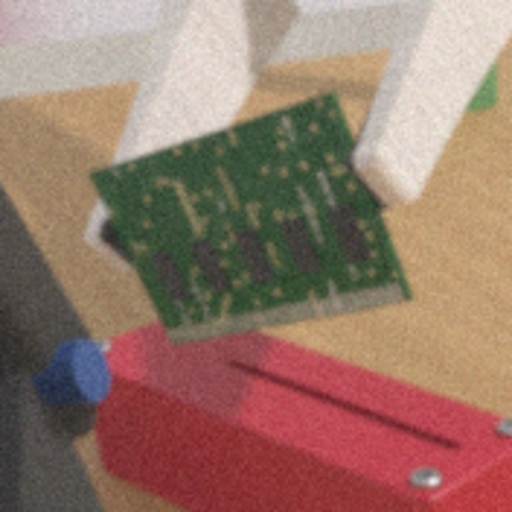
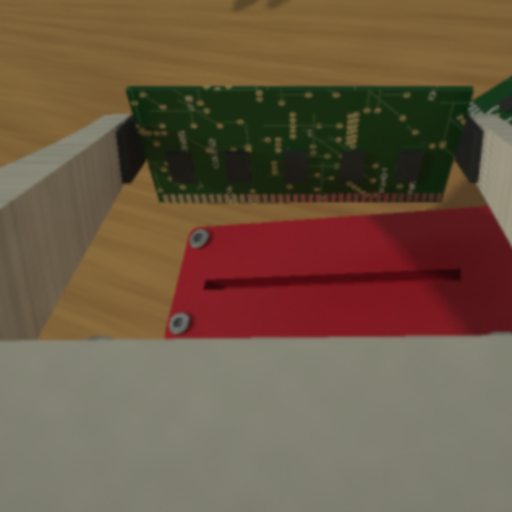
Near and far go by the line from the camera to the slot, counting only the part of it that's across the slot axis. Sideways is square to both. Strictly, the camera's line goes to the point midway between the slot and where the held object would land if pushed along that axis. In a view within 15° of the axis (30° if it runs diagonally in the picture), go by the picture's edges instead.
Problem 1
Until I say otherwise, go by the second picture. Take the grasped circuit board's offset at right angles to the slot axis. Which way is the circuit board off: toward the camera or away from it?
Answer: Away from the camera, 10.2 mm.

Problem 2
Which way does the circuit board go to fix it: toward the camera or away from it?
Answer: Toward the camera, 10.2 mm.

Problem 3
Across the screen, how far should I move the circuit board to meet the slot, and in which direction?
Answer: 6.7 mm to the left

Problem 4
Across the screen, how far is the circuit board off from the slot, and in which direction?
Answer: 6.7 mm to the right

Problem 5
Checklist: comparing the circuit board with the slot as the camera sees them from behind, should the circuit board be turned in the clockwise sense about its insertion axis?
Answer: Yes

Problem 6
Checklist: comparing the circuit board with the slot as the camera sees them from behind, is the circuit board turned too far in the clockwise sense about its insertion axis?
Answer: No

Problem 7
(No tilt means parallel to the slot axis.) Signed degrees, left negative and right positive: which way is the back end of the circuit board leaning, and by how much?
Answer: +18°

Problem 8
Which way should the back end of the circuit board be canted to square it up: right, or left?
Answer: It should be canted left.
